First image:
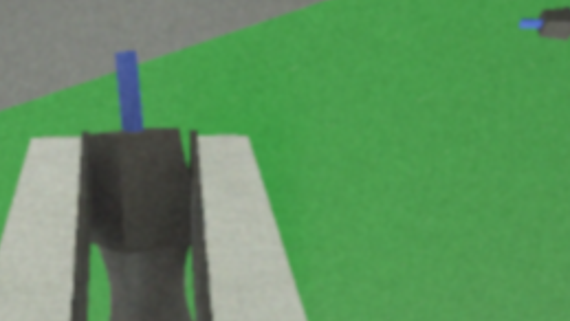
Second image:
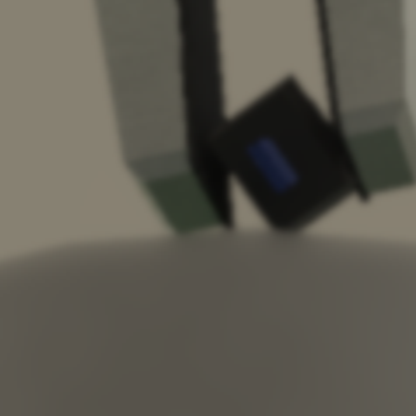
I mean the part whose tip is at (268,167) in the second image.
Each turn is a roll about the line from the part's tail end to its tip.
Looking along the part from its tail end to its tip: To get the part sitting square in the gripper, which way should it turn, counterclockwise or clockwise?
Counterclockwise

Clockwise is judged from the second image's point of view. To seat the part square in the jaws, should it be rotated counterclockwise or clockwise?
Clockwise

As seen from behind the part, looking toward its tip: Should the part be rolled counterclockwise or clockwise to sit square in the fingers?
Counterclockwise
